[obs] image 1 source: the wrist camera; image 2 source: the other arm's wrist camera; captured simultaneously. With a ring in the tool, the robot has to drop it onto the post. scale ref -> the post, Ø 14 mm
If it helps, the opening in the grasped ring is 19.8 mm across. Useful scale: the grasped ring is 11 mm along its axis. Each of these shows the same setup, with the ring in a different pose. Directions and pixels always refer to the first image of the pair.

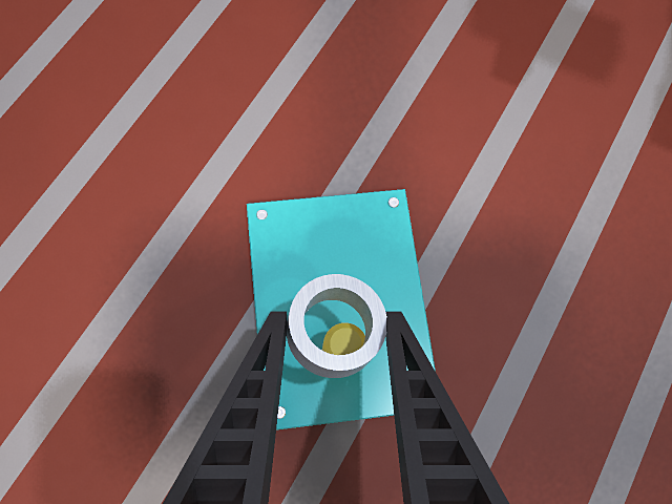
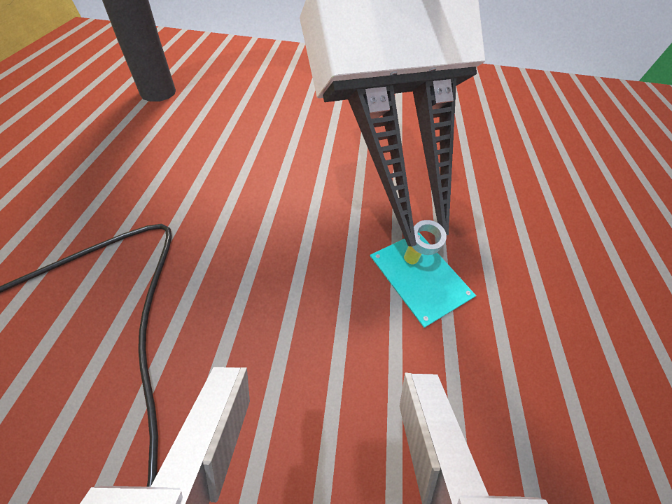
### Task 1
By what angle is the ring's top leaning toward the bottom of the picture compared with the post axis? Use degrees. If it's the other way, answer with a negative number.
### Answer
-6
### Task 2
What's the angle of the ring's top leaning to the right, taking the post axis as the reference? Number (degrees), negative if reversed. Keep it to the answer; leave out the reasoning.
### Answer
5
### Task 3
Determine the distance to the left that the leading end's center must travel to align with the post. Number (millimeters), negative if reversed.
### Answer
-4.4
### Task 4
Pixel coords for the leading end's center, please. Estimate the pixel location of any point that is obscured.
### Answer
(333, 331)
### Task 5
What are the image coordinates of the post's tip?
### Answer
(345, 343)
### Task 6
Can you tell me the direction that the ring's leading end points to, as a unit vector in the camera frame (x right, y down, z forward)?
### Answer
[-0.14, 0.39, 0.91]

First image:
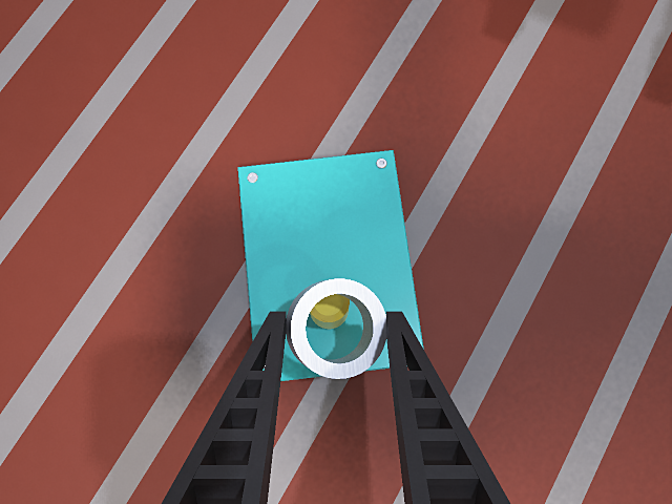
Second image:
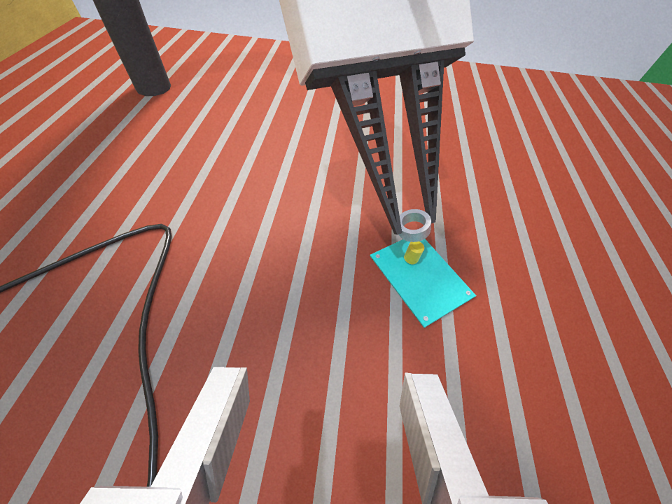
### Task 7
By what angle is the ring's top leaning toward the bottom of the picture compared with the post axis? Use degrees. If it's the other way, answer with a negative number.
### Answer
9
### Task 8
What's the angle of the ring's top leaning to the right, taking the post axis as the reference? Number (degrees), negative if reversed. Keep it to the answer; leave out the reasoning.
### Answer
13
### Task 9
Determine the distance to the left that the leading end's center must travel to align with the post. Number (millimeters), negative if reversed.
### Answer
1.2
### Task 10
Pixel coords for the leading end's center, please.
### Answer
(331, 326)
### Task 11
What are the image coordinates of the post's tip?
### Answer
(328, 300)
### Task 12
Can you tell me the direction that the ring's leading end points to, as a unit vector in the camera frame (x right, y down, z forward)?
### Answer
[-0.22, 0.07, 0.97]

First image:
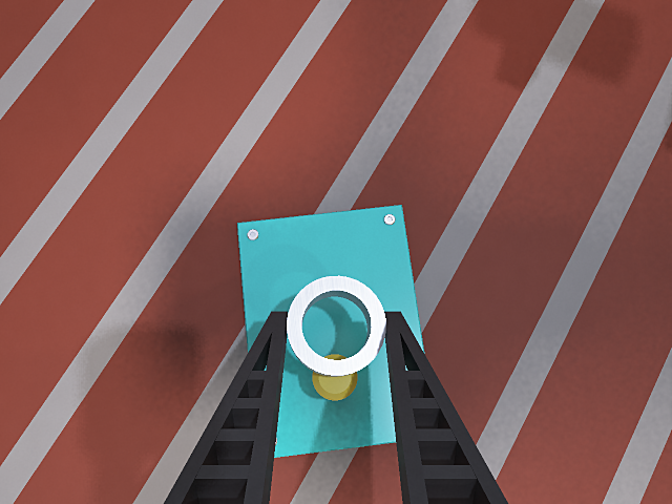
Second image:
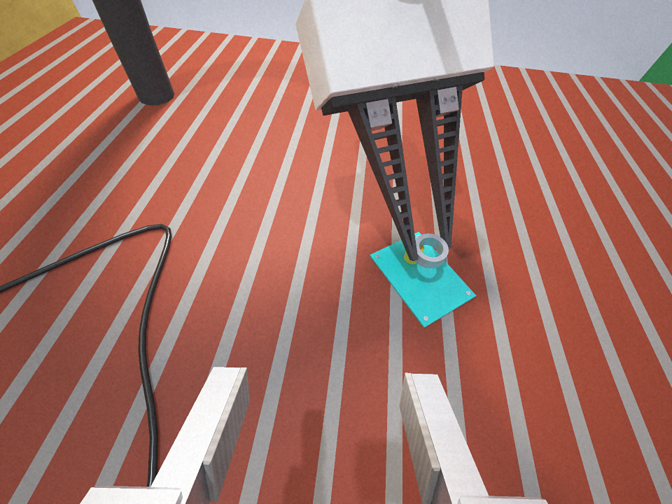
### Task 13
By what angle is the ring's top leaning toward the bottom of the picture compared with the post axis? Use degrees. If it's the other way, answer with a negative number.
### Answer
0
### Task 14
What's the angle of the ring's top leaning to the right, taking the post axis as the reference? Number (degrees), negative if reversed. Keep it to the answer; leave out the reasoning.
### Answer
2
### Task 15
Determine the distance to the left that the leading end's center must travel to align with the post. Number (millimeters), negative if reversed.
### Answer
-0.1
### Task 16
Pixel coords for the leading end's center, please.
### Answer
(334, 329)
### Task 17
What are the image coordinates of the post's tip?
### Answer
(334, 376)
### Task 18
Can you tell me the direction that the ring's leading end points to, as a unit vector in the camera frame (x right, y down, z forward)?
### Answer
[-0.05, 0.24, 0.97]

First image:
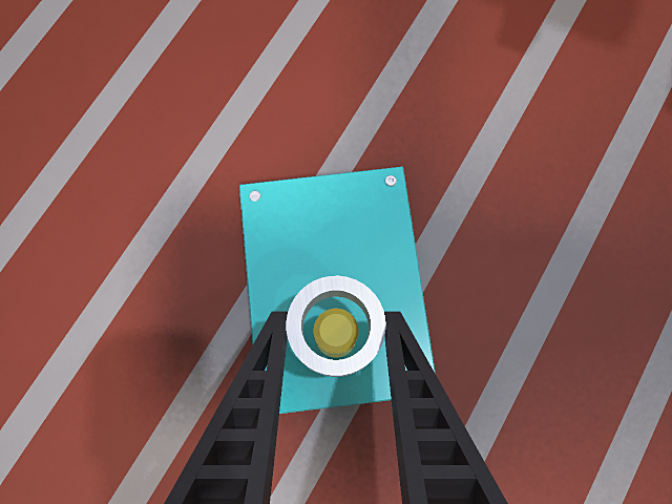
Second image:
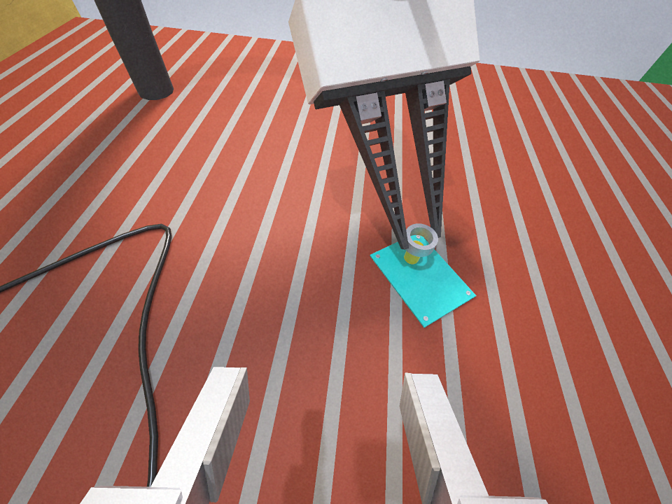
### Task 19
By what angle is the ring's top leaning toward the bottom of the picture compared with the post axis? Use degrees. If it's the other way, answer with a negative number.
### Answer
0
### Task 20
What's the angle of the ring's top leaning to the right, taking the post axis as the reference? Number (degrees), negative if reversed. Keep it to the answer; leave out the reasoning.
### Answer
0
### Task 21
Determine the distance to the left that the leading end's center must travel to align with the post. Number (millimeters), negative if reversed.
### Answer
0.0
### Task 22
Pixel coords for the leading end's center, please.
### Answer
(336, 329)
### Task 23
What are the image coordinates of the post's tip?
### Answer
(336, 329)
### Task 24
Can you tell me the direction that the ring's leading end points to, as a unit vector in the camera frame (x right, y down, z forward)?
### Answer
[0.00, 0.24, 0.97]

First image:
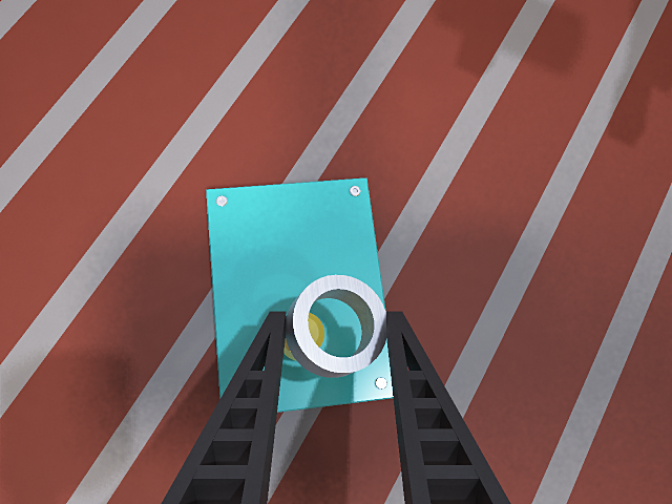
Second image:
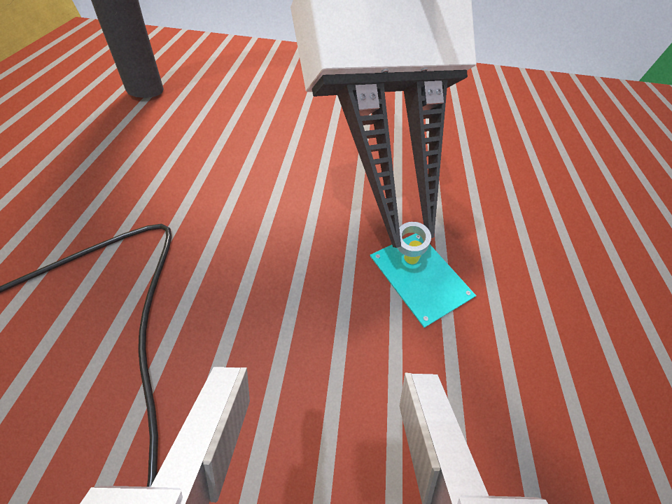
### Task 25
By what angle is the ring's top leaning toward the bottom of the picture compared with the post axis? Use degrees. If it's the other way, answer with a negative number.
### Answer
-3
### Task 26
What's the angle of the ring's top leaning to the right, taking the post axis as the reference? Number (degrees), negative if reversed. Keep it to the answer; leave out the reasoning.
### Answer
11
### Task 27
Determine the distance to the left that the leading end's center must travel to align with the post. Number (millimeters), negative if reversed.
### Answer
7.9
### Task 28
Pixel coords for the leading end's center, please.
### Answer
(330, 330)
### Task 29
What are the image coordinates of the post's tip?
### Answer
(302, 332)
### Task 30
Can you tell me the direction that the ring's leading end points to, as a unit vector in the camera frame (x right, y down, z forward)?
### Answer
[-0.29, 0.31, 0.90]

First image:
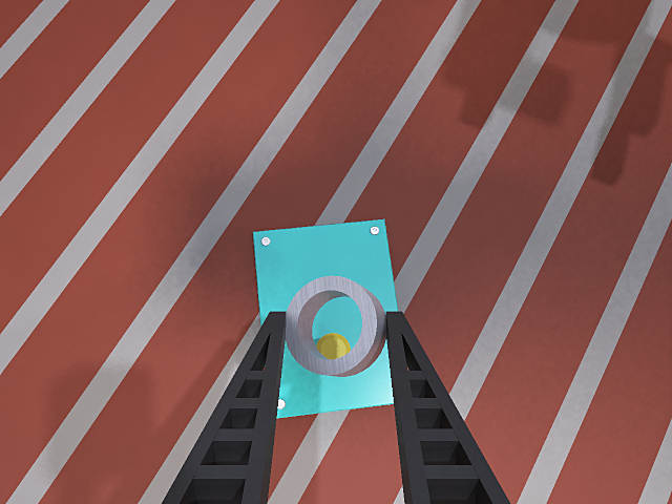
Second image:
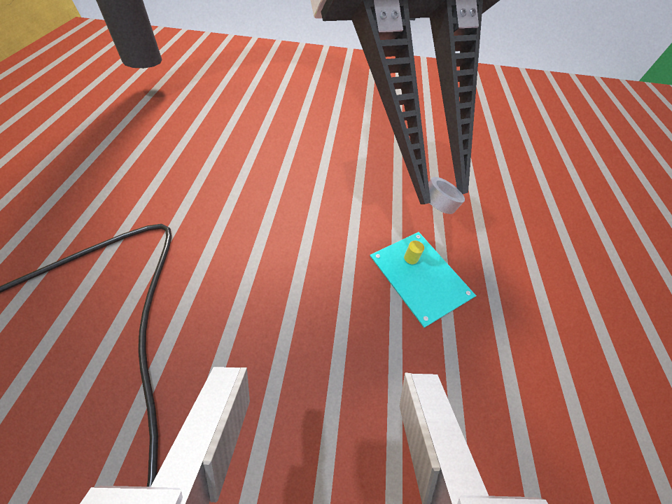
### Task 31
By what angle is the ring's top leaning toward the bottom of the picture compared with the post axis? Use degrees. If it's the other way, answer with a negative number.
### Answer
1
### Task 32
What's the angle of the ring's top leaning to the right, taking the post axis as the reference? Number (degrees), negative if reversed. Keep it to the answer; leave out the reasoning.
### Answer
-23
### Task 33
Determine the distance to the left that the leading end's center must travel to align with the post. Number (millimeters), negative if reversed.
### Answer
0.0
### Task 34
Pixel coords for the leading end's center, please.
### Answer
(342, 329)
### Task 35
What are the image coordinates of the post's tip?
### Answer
(333, 350)
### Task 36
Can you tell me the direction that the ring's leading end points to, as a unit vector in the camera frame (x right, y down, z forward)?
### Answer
[0.35, 0.23, 0.91]
